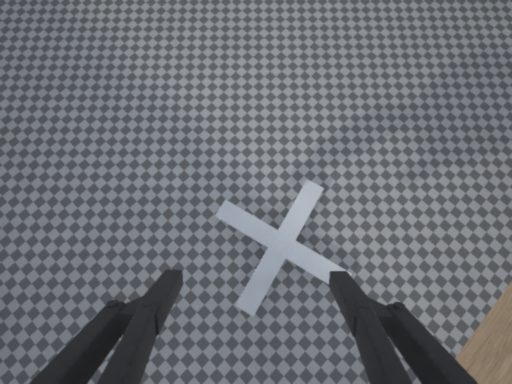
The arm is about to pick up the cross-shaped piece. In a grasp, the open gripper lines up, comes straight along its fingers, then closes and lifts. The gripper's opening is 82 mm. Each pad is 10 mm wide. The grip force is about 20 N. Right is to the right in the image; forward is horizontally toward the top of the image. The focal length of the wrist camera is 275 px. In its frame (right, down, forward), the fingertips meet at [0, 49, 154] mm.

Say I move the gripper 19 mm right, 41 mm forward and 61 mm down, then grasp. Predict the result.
The fingers miss it, and close on air.
